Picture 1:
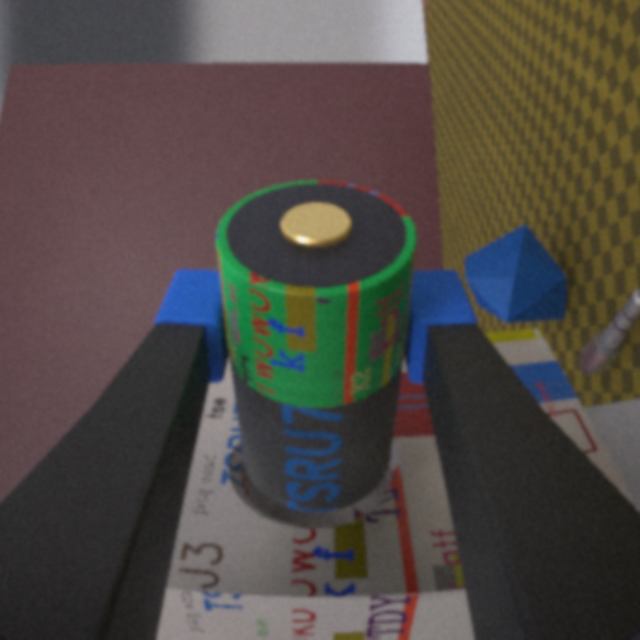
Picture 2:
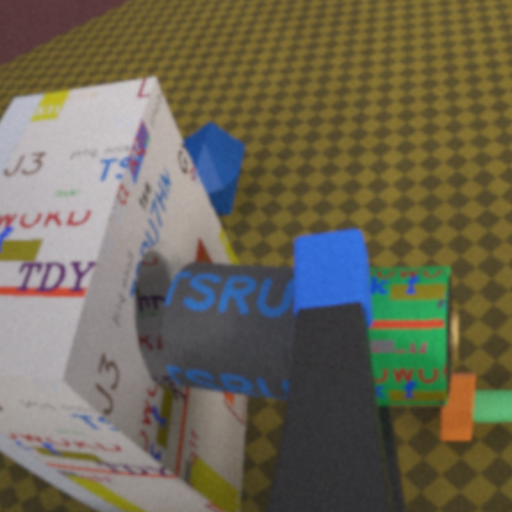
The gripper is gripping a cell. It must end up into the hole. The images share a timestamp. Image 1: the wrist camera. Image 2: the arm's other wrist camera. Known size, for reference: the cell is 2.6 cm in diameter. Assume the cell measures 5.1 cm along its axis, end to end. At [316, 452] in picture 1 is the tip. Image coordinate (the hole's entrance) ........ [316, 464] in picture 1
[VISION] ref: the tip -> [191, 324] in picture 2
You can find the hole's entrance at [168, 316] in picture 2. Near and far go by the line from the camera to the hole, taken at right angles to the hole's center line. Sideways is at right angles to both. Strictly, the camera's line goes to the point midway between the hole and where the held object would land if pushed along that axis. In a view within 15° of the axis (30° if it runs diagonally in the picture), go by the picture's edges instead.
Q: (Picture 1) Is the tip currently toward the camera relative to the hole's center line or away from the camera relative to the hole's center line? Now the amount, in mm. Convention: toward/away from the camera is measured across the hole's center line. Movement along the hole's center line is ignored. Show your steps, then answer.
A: Picture 1: tip at [316, 452], hole at [316, 464]
Picture 2: tip at [191, 324], hole at [168, 316]
Let g be the gap along the axis, d the offset away from picture 1's camera, and s the offset to the right in picture 1
s ≈ 0.1 mm
In picture 1 it looks 2.2 mm out along the axis: 0.7 g + 0.72 d = 2.2
In picture 2 it looks 1.7 mm across the axis (down is positive): -0.84 d + 0.54 s = 1.7
Solving: g = 5.2 mm, d = -2.0 mm
Final answer: toward, 2.0 mm
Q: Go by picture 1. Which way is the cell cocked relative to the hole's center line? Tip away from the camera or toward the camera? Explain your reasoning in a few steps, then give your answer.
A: If it were straight, the cell would be seen about 45° from end-on
It's seen about 35° from end-on
Its rear end leans 45 - 35 = 10° toward the camera, so its tip points away from the camera
Final answer: away
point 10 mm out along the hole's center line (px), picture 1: [316, 426]
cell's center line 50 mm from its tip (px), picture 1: [316, 228]
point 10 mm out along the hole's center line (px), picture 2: [215, 314]
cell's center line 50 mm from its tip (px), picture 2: [450, 336]
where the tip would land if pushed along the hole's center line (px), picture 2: [167, 324]
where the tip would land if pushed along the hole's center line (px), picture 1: [316, 471]
